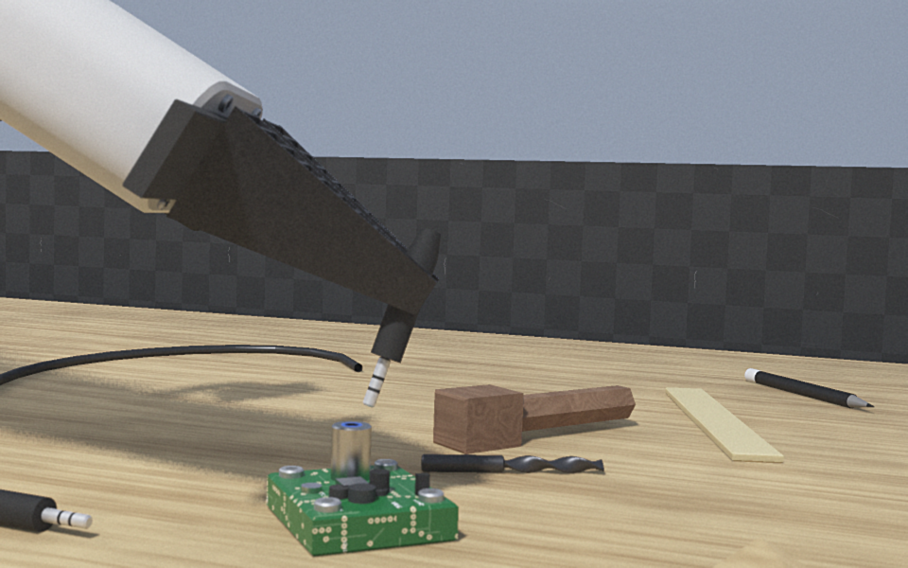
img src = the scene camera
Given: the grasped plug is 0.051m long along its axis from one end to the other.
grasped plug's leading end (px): [368, 406]
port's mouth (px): [351, 424]
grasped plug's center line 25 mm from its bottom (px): [399, 320]
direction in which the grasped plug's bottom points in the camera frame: [-0.33, 0.94, -0.11]
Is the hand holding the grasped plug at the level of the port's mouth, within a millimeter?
no
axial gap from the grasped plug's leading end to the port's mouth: 6.0 mm
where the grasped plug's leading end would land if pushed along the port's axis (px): [367, 427]
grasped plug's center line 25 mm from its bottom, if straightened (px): [370, 315]
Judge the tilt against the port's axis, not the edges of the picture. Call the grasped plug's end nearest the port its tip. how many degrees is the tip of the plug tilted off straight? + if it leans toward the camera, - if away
+9°
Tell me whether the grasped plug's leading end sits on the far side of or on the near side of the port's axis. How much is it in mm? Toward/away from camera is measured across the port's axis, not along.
near side, 3.7 mm
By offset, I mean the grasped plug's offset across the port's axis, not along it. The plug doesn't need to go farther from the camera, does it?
Yes, it does.
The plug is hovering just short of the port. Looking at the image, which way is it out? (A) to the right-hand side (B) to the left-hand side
A
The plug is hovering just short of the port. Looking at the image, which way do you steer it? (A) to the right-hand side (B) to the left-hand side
B
